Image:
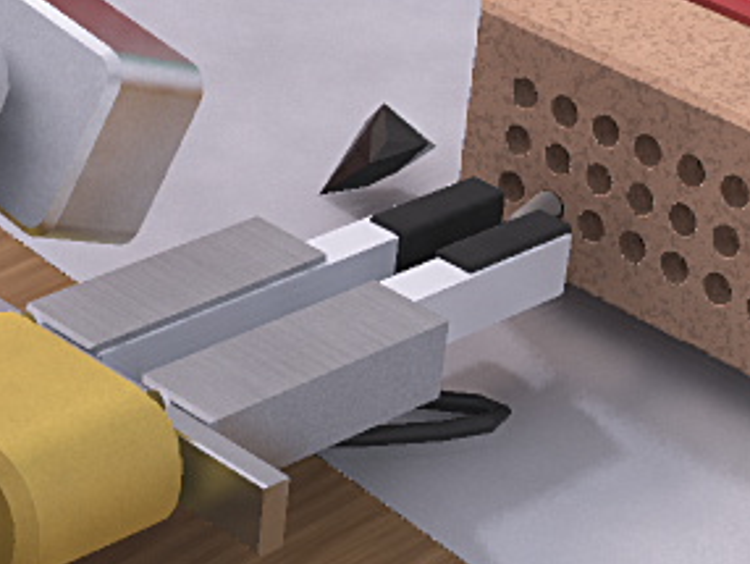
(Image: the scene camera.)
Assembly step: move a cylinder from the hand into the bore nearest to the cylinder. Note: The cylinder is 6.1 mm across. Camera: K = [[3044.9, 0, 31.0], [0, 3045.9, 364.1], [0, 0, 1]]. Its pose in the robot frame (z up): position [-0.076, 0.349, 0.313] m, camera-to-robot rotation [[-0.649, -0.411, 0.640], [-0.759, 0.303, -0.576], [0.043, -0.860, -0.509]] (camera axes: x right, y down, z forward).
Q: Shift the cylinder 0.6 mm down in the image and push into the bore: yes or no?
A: No. Swing the cylinder's tail end 9.2 degrees up in the image and 13.6 degrees farther from the camera, pivoting on its tip. Then make that move, and guide it straight in.
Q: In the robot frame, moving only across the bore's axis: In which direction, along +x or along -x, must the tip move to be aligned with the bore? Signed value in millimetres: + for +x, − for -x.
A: 0.0
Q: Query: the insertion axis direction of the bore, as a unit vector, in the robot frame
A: [0.00, -1.00, 0.00]
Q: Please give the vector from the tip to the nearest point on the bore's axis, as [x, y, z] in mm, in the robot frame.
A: [0.0, 0.0, -0.7]
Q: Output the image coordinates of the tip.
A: [547, 204]
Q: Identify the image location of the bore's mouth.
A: [550, 206]
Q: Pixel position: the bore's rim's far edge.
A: [539, 211]
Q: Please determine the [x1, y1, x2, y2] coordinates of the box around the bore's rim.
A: [537, 190, 563, 222]
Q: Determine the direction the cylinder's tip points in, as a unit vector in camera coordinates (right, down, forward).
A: [0.54, -0.38, 0.75]
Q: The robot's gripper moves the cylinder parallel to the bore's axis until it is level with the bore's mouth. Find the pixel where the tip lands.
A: [550, 203]
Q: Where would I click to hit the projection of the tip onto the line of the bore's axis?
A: [547, 208]
